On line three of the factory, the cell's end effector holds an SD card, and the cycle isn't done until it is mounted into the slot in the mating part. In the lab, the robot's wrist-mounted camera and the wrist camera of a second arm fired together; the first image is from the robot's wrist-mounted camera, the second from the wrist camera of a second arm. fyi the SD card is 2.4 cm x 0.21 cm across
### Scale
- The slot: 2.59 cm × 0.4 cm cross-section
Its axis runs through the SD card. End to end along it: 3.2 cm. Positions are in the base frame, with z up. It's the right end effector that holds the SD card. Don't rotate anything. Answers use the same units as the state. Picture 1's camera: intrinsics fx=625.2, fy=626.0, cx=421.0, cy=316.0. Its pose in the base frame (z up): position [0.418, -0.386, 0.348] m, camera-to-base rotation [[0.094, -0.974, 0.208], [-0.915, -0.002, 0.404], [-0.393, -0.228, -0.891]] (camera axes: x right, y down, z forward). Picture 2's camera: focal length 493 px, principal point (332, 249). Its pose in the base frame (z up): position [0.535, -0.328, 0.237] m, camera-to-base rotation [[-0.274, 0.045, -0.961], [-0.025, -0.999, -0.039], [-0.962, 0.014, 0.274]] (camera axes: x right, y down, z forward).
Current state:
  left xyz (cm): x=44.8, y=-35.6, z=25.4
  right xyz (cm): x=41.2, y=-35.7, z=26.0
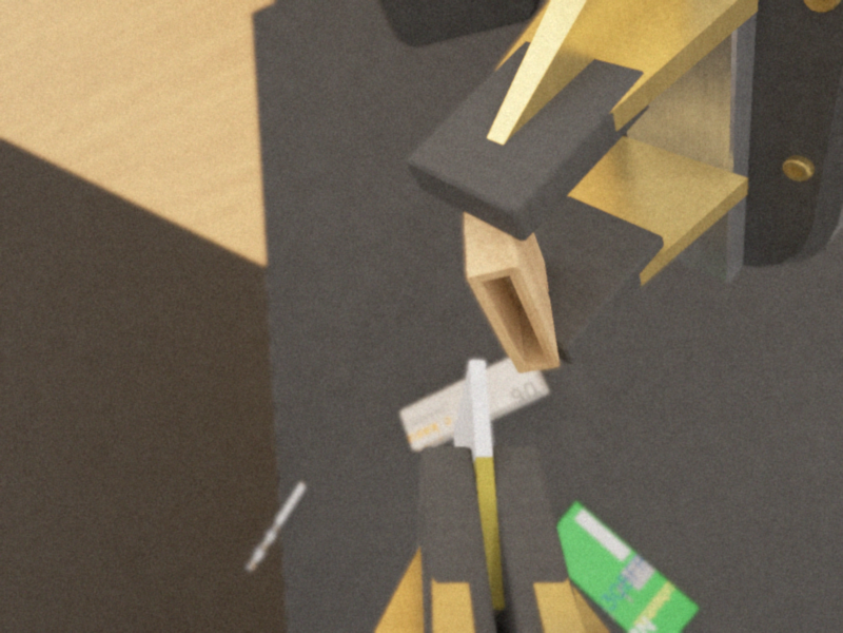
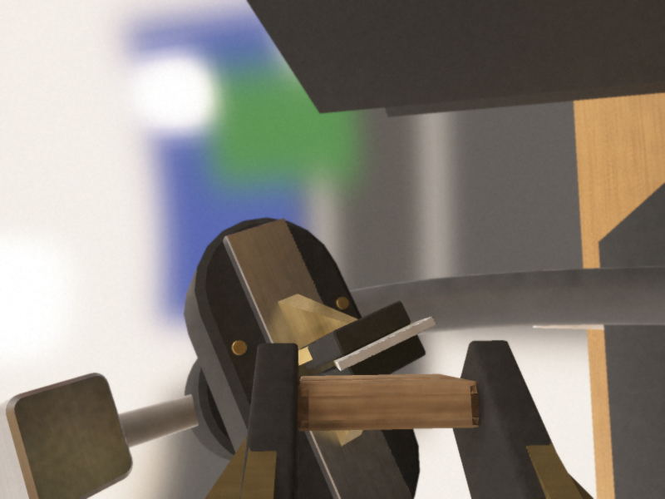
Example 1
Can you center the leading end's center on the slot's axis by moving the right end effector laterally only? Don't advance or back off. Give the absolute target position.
x=41.6, y=-36.7, z=26.4
